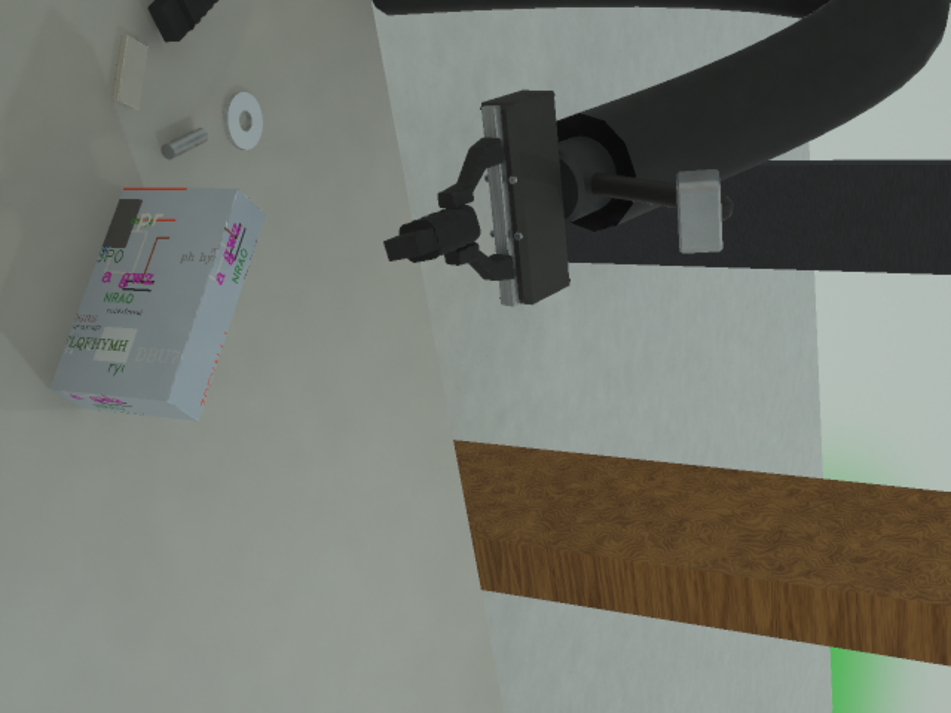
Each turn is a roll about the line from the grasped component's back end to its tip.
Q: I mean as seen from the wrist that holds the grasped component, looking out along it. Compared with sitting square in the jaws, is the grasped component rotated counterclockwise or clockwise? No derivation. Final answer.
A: clockwise
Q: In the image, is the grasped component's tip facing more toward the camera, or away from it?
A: toward
